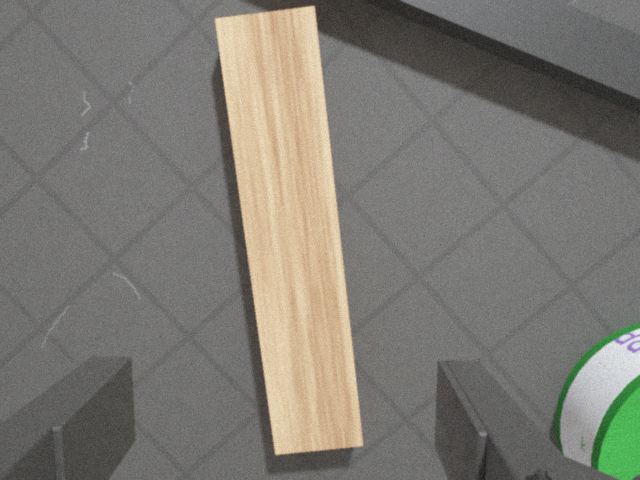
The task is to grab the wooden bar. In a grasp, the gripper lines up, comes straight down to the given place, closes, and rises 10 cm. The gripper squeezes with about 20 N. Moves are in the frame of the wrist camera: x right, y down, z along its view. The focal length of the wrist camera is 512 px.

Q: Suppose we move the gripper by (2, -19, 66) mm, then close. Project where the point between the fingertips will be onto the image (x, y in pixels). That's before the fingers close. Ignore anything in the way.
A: (300, 294)

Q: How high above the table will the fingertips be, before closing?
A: 20 mm

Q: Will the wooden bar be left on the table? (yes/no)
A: yes
